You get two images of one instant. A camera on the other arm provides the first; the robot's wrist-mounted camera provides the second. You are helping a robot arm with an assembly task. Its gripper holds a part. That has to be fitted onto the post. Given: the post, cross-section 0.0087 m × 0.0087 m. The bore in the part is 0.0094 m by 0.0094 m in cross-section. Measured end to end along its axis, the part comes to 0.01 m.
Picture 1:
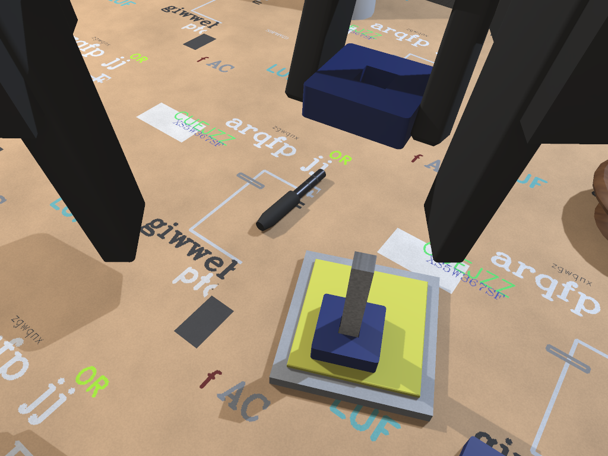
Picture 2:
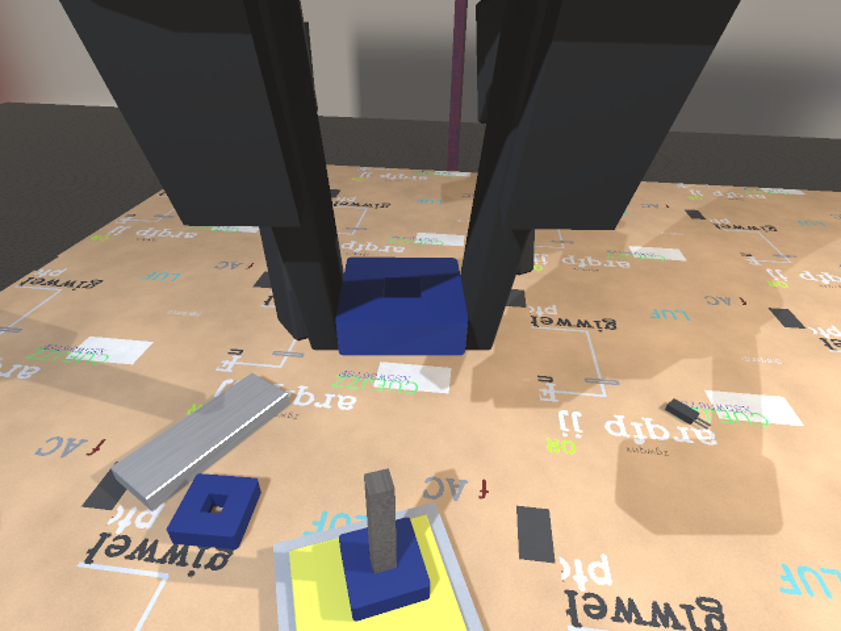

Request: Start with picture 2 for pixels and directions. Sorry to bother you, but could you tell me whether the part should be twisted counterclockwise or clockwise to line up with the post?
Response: Counterclockwise
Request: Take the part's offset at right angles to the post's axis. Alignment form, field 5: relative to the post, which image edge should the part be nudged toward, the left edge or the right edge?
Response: Left edge
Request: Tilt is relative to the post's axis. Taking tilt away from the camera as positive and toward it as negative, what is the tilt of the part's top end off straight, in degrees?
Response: -2.0°
